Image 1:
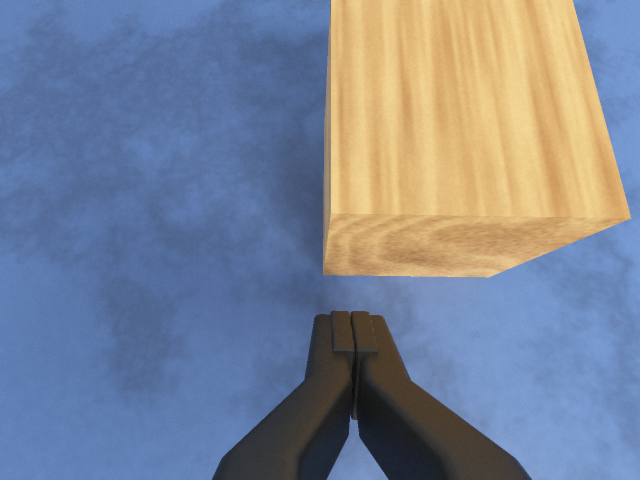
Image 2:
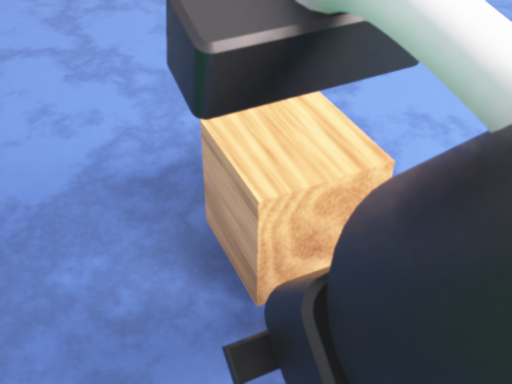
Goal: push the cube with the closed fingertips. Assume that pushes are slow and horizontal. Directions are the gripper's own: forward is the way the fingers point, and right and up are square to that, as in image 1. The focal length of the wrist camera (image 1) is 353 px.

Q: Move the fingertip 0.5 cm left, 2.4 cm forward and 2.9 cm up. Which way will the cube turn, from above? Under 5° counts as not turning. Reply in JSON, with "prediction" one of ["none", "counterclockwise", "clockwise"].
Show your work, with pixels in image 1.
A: The push goes from (347, 343) to (330, 220).
In image 1, it goes mostly up.
The center of mass is at (424, 159). Projected to the push's height, it's at (416, 173).
The push's line passes left of the center of mass.
Pushing up, left of the center of mass, turns it clockwise.
Answer: {"prediction": "clockwise"}
